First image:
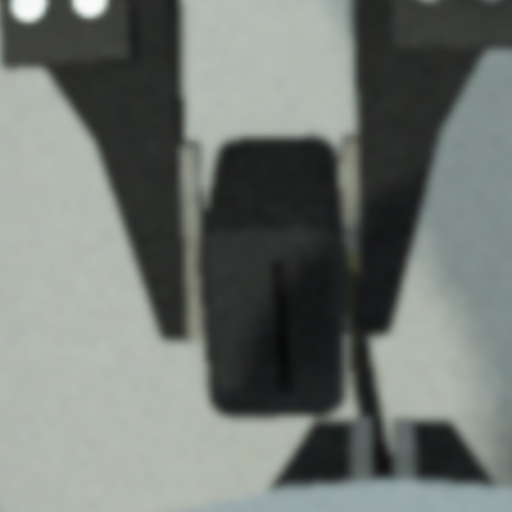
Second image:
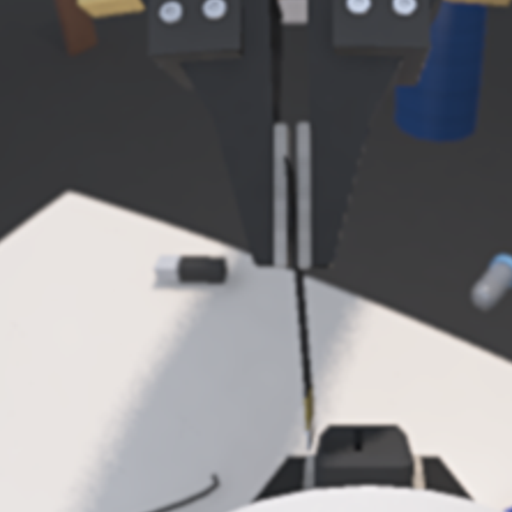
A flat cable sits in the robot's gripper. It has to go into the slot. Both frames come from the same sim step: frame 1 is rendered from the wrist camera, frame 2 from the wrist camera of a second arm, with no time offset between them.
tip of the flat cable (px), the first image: (349, 300)
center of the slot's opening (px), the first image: (282, 329)
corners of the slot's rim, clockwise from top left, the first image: (273, 262), (285, 261), (291, 394), (279, 394)
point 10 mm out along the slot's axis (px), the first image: (281, 365)
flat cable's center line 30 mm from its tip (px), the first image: (370, 423)
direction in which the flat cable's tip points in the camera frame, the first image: [0.00, -0.54, 0.84]
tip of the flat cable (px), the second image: (312, 439)
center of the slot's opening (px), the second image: (357, 438)
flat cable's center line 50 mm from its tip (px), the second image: (292, 189)
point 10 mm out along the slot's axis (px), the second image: (357, 391)
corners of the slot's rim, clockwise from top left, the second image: (353, 426), (361, 426), (362, 451), (353, 451)
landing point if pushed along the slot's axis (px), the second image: (312, 444)
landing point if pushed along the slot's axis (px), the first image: (349, 296)

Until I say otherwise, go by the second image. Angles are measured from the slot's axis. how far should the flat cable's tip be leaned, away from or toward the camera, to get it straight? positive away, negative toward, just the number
+2°

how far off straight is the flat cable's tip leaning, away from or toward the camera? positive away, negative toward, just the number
-2°

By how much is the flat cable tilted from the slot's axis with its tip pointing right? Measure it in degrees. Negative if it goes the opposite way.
3

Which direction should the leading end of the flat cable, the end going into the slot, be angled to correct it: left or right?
left

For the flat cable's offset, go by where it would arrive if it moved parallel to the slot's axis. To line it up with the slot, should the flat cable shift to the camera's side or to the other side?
the other side

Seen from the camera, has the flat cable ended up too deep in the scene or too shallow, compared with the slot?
Too shallow

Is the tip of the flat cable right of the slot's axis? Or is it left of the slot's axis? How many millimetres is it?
left, 9.4 mm

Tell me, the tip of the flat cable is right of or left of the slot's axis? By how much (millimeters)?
left, 9.4 mm

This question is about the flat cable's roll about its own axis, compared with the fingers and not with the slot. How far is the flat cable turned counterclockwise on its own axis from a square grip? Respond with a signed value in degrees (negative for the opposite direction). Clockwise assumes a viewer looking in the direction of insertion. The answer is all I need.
0
